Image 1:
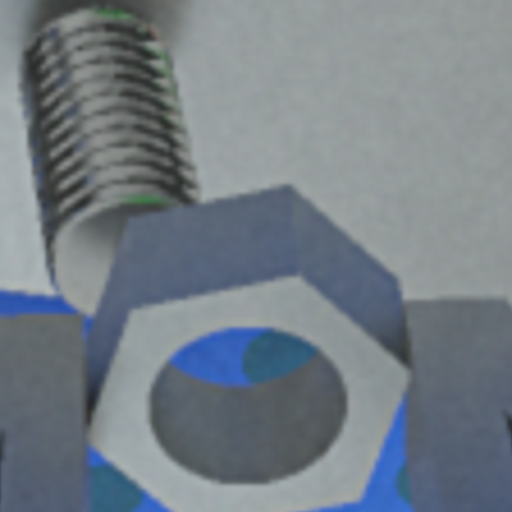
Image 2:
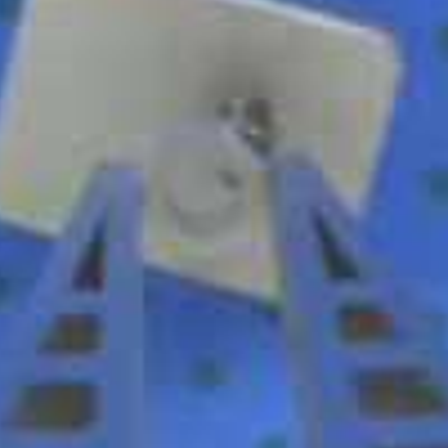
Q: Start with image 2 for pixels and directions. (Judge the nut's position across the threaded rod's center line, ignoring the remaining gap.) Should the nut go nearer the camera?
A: Yes
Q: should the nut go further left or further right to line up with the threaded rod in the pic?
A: further right
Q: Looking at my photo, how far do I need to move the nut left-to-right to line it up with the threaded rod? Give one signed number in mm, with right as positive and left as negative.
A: +4.3 mm
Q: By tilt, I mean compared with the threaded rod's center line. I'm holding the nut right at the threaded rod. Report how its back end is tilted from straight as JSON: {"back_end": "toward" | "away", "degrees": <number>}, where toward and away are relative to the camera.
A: {"back_end": "away", "degrees": 3.1}
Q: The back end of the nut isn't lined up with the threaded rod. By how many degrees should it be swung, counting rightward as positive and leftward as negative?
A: -6.8°
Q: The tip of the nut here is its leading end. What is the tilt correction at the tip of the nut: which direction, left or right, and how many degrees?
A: Right, 6.8°
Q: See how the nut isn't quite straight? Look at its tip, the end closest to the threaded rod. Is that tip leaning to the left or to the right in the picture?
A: Left
